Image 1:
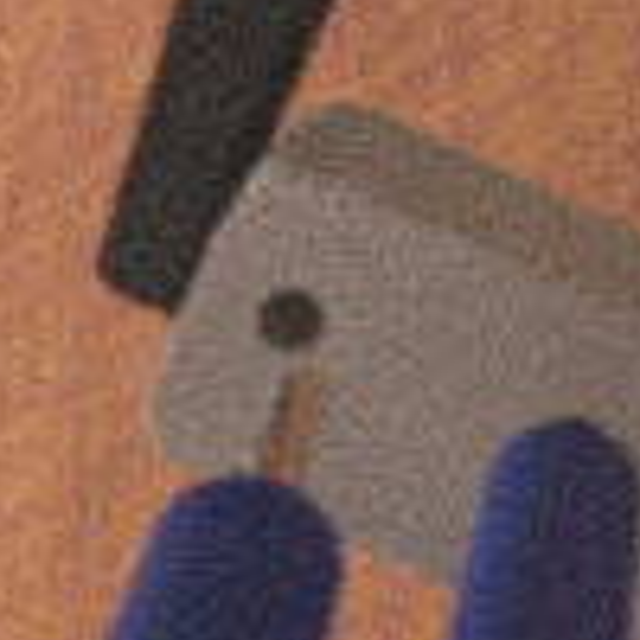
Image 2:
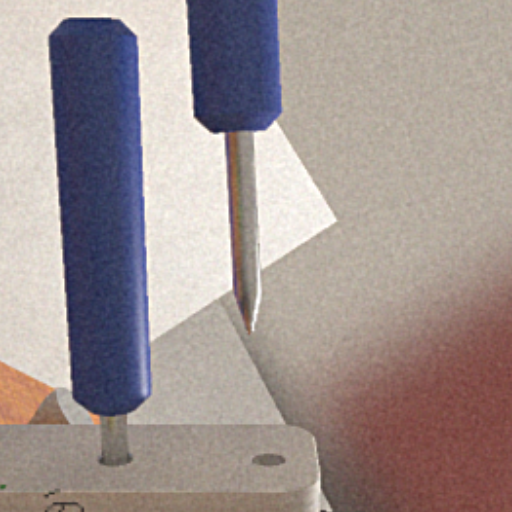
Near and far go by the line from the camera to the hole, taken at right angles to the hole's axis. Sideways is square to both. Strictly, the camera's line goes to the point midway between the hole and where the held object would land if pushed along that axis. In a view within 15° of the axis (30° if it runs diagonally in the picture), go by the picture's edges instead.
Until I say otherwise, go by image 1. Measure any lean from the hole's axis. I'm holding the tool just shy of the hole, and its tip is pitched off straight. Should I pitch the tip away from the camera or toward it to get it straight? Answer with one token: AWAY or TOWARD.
AWAY
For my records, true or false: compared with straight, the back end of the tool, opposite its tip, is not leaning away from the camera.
False
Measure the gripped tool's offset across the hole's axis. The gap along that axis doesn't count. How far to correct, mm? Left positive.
2.4 mm
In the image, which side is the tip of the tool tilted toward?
Left
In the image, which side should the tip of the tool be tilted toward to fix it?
Right
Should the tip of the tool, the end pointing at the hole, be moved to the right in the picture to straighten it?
Yes
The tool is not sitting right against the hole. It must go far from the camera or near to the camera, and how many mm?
Far from the camera, by 5.1 mm.
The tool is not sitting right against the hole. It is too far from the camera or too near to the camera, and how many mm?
Too near to the camera, by 5.1 mm.
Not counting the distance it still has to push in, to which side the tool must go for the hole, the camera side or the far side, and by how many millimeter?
To the far side, 5.1 mm.
